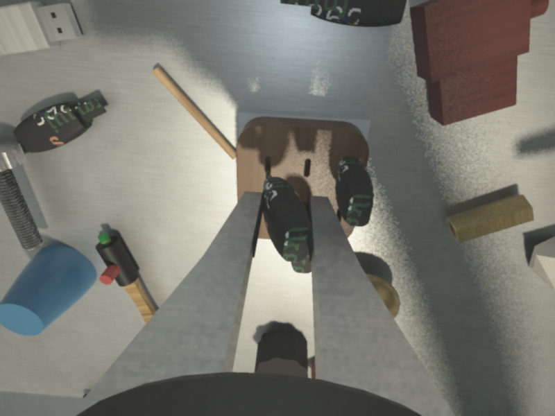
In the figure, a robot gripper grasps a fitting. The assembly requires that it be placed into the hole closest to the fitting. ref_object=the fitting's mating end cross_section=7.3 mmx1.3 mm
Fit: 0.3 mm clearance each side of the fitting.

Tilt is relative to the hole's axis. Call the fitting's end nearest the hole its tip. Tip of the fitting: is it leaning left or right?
Left.

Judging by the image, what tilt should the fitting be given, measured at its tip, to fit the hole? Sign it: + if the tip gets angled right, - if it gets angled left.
16°

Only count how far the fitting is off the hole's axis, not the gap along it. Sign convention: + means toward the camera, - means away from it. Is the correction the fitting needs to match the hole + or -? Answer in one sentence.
The correction is +.
